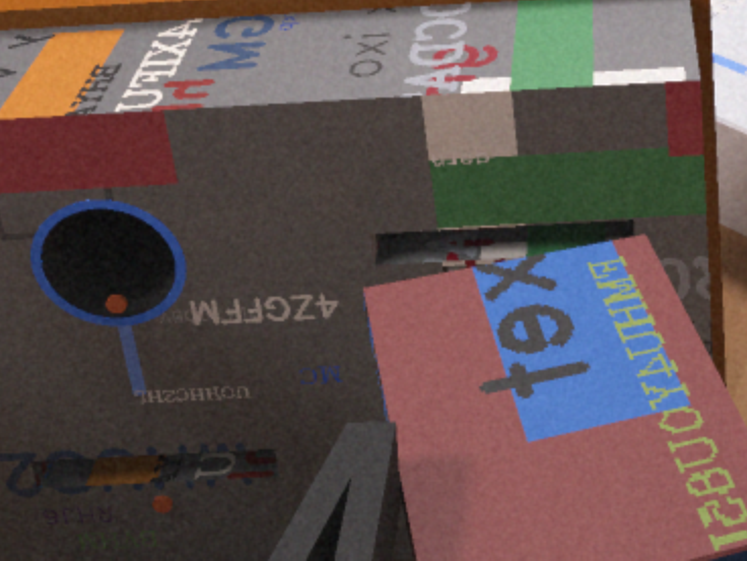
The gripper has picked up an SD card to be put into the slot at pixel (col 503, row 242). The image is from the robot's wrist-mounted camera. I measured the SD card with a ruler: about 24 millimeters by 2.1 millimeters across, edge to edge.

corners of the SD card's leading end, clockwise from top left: [362, 286], [644, 232], [644, 253], [364, 308]
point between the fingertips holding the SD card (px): [592, 462]
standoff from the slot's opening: 16.2 mm
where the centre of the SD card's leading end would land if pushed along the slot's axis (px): [517, 151]
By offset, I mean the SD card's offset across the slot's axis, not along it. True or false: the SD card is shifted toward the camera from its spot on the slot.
True
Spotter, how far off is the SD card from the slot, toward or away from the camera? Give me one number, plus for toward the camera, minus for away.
+10.6 mm
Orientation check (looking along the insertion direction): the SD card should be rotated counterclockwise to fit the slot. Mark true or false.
True
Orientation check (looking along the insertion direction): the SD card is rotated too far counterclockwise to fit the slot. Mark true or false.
False
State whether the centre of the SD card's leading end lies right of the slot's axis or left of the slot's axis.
right
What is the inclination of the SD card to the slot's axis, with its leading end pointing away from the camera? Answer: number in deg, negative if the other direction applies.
4
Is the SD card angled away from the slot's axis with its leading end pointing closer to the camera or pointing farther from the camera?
farther
